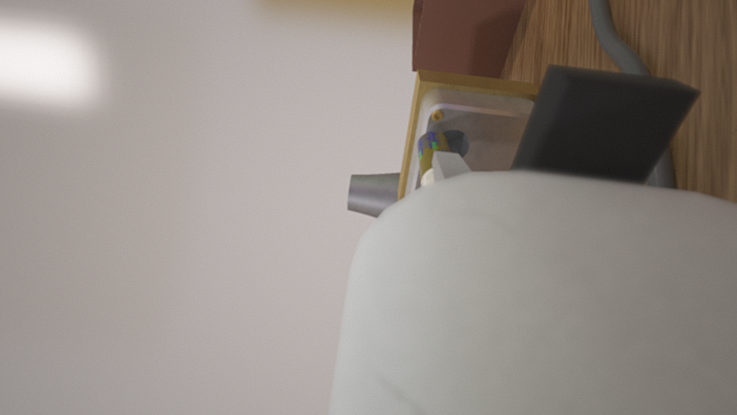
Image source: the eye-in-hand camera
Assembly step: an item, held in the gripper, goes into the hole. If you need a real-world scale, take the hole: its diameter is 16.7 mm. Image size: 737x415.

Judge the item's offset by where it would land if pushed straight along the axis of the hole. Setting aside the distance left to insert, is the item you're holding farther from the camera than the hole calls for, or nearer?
Nearer

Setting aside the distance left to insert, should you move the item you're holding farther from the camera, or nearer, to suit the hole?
Farther

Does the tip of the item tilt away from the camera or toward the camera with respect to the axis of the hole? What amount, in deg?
toward, 3.0°

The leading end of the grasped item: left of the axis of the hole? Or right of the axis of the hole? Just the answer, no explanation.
left

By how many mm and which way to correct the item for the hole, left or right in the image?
8.7 mm right

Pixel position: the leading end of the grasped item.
(432, 145)

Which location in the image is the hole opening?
(451, 146)

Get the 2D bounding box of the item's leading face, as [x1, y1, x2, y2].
[417, 130, 447, 158]

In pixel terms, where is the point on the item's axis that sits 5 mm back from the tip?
(433, 149)

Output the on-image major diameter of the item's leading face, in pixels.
31 px

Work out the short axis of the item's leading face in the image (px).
27 px

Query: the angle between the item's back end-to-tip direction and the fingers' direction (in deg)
0.0°

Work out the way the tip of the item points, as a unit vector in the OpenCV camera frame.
[0.06, -0.56, 0.82]

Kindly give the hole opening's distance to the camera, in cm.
18.3 cm

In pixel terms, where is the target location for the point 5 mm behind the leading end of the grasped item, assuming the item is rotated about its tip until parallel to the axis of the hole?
(433, 149)

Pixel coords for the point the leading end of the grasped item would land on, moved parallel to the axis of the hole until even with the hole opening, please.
(431, 140)

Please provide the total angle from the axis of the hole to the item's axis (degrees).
3.0°

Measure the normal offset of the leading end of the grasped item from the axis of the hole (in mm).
10.4 mm
